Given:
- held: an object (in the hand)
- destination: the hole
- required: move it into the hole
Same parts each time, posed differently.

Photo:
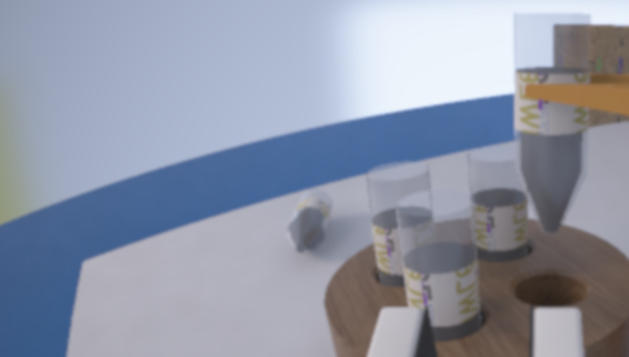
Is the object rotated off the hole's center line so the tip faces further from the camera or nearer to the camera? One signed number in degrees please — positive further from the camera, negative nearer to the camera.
0
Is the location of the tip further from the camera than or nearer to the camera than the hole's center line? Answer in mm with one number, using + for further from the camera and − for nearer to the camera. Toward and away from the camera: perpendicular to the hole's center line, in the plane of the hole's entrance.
0
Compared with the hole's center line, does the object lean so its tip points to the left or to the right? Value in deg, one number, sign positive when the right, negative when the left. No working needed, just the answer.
0
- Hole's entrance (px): (550, 287)

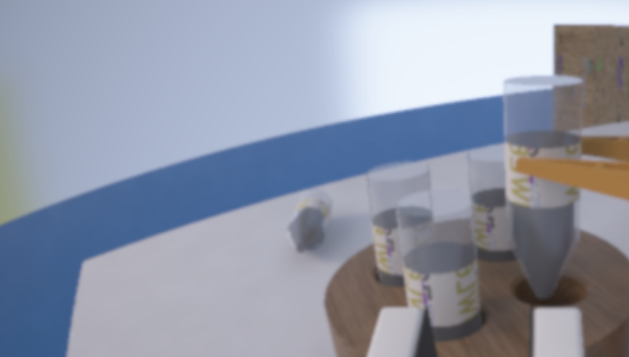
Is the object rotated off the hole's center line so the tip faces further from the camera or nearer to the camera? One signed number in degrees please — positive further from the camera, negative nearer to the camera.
1
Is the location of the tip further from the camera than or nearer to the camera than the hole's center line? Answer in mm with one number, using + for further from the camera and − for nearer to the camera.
-9
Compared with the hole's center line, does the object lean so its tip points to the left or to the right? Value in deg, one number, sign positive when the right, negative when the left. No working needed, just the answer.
0
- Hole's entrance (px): (550, 287)
